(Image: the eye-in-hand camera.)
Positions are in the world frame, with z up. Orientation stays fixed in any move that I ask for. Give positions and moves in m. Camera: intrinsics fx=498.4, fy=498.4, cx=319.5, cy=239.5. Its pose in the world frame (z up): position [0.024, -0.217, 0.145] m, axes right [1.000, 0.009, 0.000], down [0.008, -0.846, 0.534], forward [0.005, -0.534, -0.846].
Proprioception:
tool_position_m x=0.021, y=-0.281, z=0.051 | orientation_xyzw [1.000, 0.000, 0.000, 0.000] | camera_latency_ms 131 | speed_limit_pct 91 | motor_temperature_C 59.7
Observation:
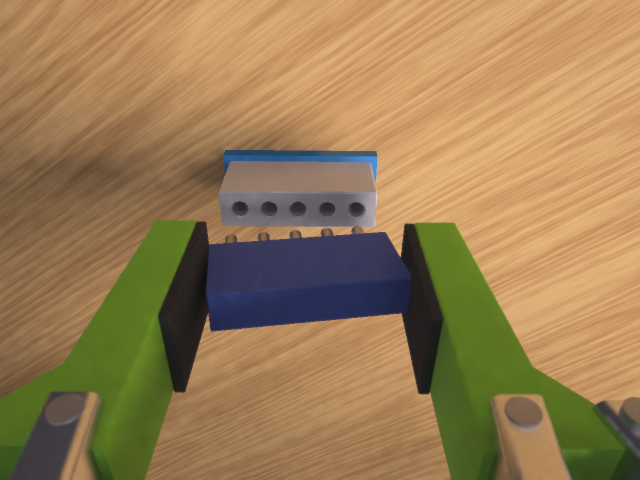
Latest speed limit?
91%
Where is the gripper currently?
x=0.021, y=-0.281, z=0.051
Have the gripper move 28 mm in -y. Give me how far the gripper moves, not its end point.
x=0.000, y=-0.028, z=0.000
